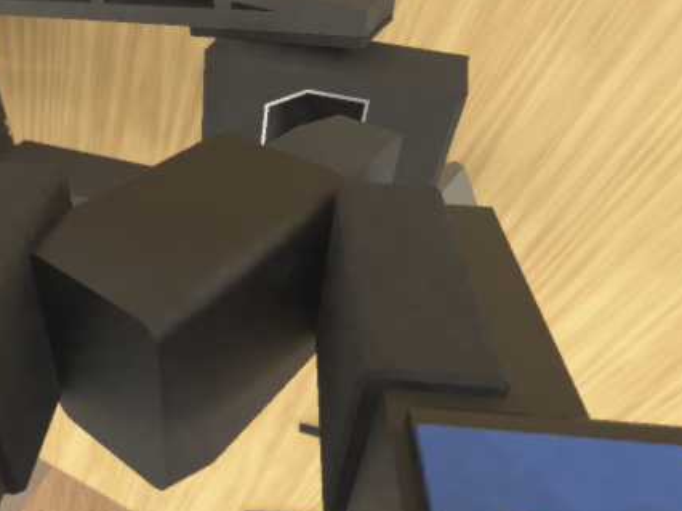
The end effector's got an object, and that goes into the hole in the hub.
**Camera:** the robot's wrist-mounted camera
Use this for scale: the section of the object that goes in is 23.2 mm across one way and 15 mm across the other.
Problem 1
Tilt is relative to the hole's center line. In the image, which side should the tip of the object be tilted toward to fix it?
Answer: Left

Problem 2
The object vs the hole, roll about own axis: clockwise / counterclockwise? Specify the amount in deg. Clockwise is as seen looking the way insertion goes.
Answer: counterclockwise, 2°

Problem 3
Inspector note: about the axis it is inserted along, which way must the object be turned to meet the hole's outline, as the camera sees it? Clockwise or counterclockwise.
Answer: clockwise

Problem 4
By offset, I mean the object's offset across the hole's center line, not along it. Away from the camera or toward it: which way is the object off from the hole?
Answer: toward

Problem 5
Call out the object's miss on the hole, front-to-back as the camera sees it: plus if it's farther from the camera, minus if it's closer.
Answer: -6 mm

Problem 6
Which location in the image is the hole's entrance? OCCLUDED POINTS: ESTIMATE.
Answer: [306, 159]

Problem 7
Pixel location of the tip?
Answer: [337, 194]

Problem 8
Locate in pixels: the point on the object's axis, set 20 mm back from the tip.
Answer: [253, 259]

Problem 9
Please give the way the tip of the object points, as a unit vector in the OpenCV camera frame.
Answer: [0.63, -0.47, 0.62]

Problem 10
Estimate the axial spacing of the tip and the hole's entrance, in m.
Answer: 0.017 m

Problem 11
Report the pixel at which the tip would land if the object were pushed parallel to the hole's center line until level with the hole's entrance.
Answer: [355, 141]
